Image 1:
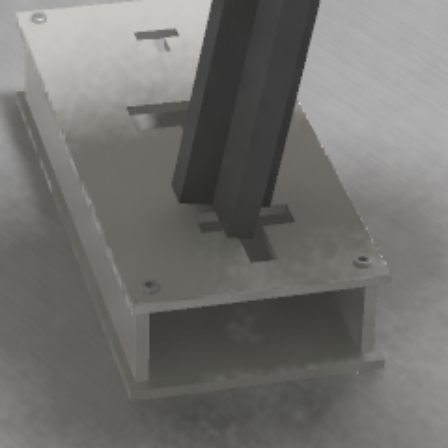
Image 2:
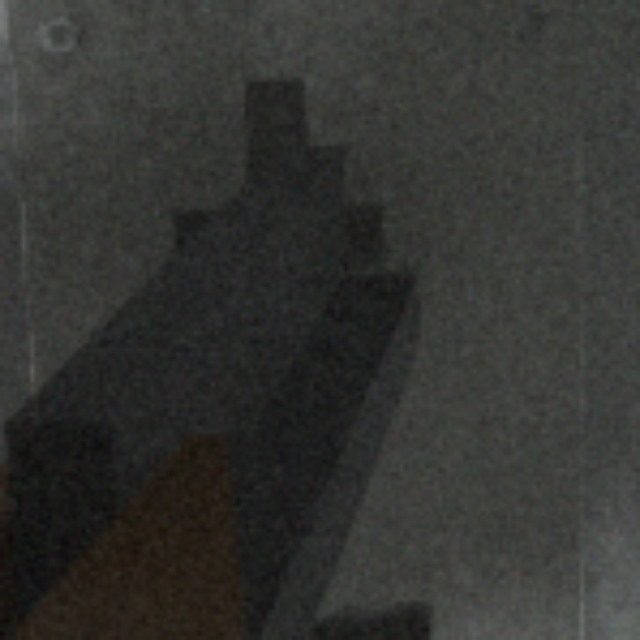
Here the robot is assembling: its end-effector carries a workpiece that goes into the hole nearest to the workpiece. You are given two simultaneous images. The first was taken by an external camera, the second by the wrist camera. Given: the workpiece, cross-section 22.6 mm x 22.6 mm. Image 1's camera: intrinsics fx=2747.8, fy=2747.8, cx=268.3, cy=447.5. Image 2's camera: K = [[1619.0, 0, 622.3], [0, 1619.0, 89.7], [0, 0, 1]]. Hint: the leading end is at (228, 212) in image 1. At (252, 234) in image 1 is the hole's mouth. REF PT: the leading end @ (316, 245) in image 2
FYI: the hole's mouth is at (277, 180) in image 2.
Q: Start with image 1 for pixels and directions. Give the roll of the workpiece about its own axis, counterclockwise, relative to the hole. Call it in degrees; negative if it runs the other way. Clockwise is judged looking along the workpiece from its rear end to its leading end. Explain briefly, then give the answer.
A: Across its leading end, its midline runs from (182, 210) to (273, 214)
Matched to the hole, that would run from (182, 210) to (273, 214)
So it's rolled about 0°
Answer: 0
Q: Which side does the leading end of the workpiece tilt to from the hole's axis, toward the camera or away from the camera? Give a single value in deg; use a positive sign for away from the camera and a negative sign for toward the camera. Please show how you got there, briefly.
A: If it were straight, the workpiece would be seen about 57° from end-on
It's seen about 61° from end-on
Its rear end leans 61 - 57 = 4° away from the camera, so its leading end points toward the camera
Answer: -4
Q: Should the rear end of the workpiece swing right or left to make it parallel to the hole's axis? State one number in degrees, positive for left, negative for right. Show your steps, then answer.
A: Leading end at (228, 212)
50 mm back along its center line: (272, 23)
If it were straight, that would be at (234, 24)
The difference has a component of 38.0 px right
At about 4.45 px/mm, that's 38.0 / 4.45 = 8.5 mm
Its rear end leans asin(8.5 / 50) = 10° that way, so its leading end points left
Answer: 10
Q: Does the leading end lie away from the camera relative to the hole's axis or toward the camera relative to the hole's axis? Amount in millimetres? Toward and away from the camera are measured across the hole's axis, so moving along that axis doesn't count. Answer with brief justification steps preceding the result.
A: Image 1: leading end at (228, 212), hole at (252, 234)
Image 2: leading end at (316, 245), hole at (277, 180)
Let g be the gap along the axis, d the offset away from image 1's camera, and s the offset to the right in image 1
s ≈ -5.8 mm
In image 1 it looks 4.9 mm out along the axis: 0.84 g + 0.55 d = 4.9
In image 2 it looks 6.6 mm out along the axis: 0.22 g + 0.97 d - 0.11 s = 6.6
Solving: g = 2.1 mm, d = 5.7 mm
Answer: 5.7 mm away
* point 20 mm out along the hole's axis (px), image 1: (255, 161)
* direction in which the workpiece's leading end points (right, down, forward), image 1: [-0.21, 0.80, 0.56]
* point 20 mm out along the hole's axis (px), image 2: (271, 225)
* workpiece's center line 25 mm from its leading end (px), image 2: (267, 315)
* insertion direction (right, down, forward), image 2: [-0.18, -0.17, 0.97]
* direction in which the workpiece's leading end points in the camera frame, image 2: [0.00, -0.17, 0.99]
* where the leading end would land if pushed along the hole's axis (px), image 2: (316, 240)
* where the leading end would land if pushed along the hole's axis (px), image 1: (227, 220)
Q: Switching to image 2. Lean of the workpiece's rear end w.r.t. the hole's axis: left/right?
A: left
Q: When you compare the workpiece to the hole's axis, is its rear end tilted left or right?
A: left
